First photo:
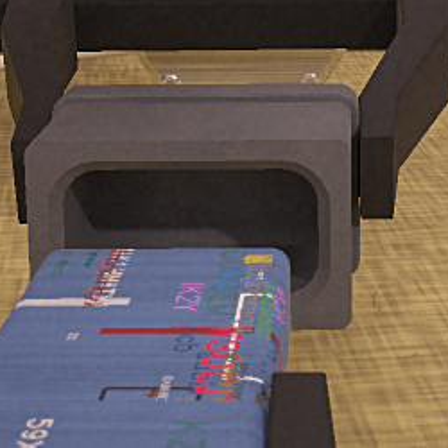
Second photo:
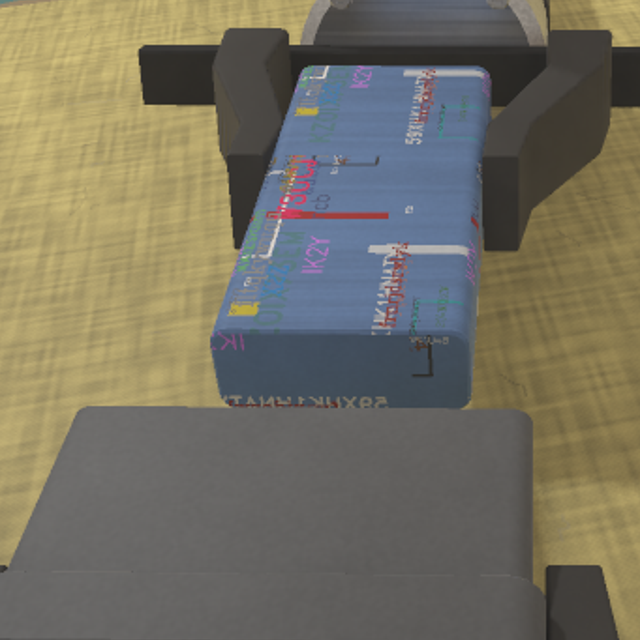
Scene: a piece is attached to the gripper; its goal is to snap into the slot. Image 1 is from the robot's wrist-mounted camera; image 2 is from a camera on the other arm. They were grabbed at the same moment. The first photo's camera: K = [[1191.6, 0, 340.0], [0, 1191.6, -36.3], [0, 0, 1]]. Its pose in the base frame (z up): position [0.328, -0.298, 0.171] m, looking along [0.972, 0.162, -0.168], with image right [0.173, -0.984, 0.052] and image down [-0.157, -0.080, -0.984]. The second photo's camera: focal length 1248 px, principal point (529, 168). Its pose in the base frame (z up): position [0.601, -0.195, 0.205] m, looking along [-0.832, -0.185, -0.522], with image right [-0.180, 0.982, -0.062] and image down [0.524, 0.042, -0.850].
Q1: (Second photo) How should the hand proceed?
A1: It's lined up and straight, so push it straight in.

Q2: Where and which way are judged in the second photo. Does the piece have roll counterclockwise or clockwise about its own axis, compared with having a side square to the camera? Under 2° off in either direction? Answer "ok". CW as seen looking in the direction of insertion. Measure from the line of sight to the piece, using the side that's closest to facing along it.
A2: Clockwise
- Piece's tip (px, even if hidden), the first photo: (168, 296)
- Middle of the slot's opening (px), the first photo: (189, 236)
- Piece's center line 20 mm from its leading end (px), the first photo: (144, 363)
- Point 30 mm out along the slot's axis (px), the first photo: (160, 317)
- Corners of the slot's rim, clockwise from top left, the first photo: (58, 174), (317, 172), (318, 298), (63, 299)
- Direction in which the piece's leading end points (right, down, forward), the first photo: [0.01, -0.14, 0.99]
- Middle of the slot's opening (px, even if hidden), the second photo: (315, 504)
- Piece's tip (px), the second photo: (341, 372)
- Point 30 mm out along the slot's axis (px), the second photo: (348, 337)
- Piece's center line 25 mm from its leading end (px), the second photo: (364, 259)
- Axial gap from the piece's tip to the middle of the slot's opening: 23 mm
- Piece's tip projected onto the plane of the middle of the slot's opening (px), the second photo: (315, 504)
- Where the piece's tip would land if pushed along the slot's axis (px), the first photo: (189, 236)
